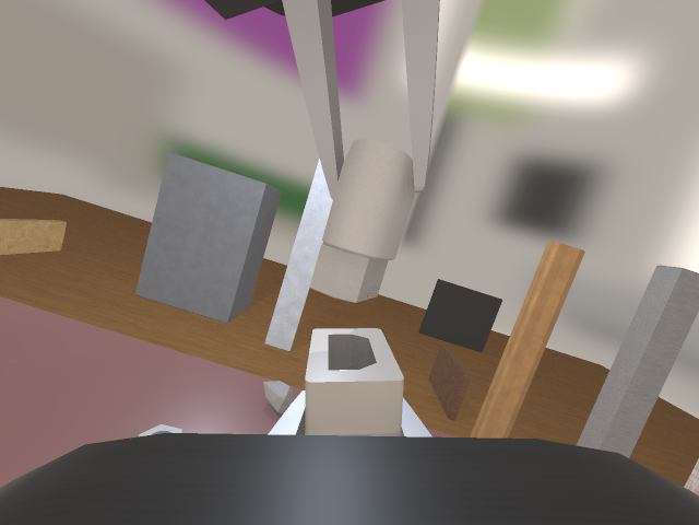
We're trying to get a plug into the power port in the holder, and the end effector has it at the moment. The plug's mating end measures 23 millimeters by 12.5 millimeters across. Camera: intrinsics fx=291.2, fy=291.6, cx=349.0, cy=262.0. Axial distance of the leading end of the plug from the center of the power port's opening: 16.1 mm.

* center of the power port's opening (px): [350, 349]
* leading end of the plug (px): [348, 292]
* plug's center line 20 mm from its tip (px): [368, 225]
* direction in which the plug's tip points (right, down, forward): [-0.28, 0.95, 0.12]
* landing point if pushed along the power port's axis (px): [347, 345]
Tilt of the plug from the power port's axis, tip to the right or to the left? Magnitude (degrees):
15.0 degrees left
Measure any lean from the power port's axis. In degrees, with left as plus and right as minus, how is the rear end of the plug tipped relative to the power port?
-15.0°
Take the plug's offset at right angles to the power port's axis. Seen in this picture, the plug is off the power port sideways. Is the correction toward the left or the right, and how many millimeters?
Toward the right, 0.9 mm
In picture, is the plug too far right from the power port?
No
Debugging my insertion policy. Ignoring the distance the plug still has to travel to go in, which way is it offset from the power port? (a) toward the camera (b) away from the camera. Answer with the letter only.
b
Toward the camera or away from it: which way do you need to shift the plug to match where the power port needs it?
Toward
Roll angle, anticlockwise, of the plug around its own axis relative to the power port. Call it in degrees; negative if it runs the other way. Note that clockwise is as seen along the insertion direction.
-30.0
